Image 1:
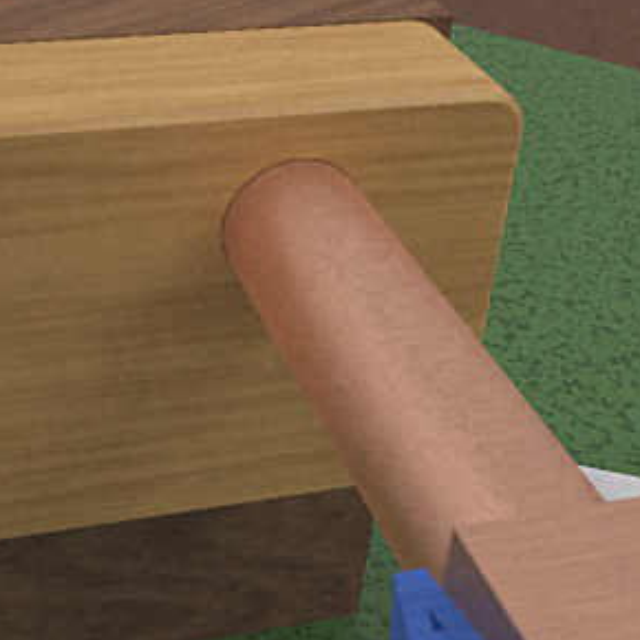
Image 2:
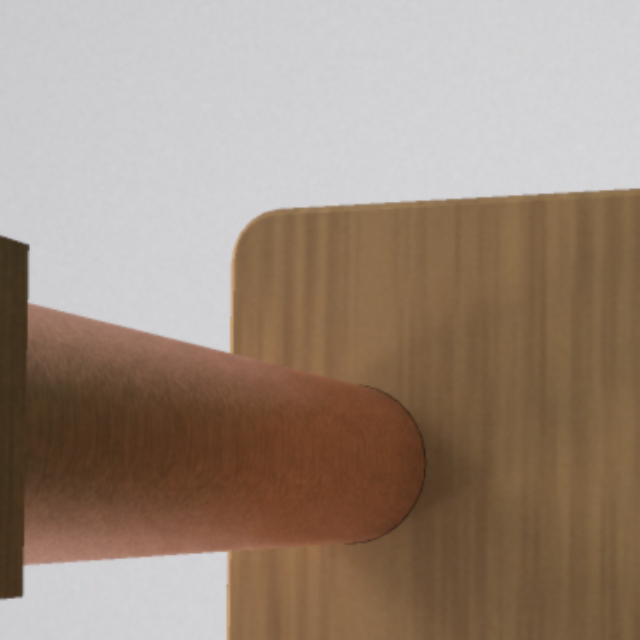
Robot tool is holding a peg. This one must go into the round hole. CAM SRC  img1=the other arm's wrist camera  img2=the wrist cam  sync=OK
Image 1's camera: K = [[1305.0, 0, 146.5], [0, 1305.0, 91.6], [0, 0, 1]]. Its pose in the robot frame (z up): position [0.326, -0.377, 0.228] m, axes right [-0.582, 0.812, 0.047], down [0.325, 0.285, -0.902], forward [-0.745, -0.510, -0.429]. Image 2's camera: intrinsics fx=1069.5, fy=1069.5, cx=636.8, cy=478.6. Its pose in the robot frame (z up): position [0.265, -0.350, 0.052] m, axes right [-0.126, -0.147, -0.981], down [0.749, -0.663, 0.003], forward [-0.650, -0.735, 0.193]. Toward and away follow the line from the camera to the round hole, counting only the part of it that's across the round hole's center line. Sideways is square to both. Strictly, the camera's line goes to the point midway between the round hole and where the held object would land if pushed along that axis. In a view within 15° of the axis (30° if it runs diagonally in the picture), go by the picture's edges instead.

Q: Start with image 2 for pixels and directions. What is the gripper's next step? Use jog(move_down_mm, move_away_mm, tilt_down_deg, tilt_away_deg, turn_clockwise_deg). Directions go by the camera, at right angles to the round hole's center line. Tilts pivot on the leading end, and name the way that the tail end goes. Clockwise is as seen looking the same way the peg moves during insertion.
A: jog(0.0, 0.0, 0, 0, 0)
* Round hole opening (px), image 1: [292, 223]
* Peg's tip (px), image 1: [292, 224]
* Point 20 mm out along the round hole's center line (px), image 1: [340, 296]
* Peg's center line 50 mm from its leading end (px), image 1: [433, 433]
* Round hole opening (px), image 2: [351, 464]
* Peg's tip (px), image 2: [350, 464]
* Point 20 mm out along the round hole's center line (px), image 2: [279, 457]
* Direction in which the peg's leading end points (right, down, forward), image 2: [0.20, 0.03, 0.98]
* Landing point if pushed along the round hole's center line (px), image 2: [351, 464]
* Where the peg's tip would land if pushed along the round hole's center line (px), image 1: [292, 224]
